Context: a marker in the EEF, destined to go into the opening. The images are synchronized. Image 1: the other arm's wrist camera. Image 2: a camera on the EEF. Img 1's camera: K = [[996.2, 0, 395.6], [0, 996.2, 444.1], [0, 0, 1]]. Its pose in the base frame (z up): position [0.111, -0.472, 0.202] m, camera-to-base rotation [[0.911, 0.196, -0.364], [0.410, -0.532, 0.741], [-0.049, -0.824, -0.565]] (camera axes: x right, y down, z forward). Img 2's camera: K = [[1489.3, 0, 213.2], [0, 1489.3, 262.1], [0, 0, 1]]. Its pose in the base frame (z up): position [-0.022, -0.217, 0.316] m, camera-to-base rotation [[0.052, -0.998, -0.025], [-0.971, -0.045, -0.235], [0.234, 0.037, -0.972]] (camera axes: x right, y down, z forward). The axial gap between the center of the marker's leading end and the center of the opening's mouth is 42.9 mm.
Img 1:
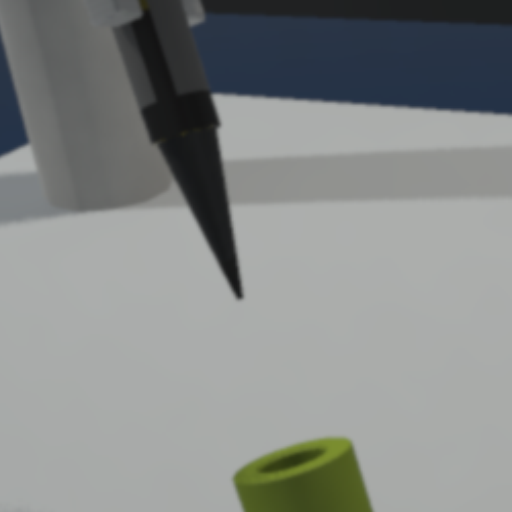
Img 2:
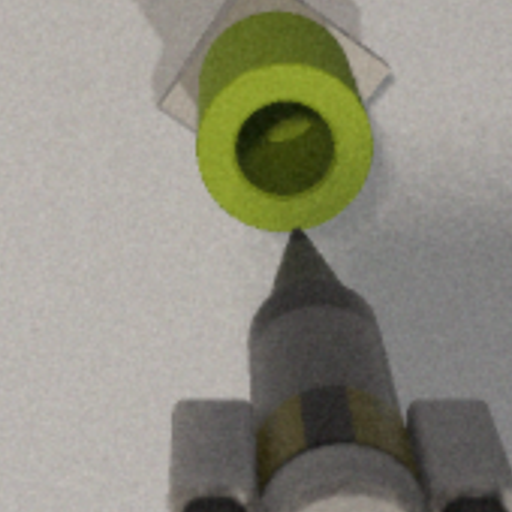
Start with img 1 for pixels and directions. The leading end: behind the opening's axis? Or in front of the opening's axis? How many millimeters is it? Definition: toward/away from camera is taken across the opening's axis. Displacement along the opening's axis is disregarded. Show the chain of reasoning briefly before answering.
Img 1: leading end at [240, 299], opening at [292, 458]
Img 2: leading end at [296, 232], opening at [284, 150]
Let g be the gap along the axis, d the offset away from img 1's camera, and s the offset to the right in img 1
s ≈ 0.0 mm
In img 1 it looks 41.8 mm out along the axis: 0.97 g + 0.23 d = 41.8
In img 2 it looks 0.0 mm across the axis (right is positive): -0.92 d - 0.39 s = 0.0
Solving: g = 43.1 mm, d = 0.0 mm
So: 0.0 mm

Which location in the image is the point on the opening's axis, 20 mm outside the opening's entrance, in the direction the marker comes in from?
[268, 386]

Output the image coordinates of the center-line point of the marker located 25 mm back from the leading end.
[208, 200]

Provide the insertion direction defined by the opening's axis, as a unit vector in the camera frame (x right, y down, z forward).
[0.27, 0.93, 0.24]

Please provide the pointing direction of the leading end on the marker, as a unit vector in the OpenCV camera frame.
[0.28, 0.93, 0.24]

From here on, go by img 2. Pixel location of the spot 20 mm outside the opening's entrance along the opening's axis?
[290, 184]

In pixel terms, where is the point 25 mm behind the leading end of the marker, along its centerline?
[306, 294]

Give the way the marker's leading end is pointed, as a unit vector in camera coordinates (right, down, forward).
[0.00, -0.37, 0.93]

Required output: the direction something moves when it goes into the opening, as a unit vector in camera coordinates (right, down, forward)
[0.00, -0.37, 0.93]

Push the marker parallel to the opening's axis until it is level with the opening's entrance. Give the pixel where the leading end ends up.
[284, 150]

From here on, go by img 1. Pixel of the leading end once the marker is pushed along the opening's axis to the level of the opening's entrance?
[292, 458]

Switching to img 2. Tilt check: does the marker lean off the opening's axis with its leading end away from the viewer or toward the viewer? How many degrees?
0°
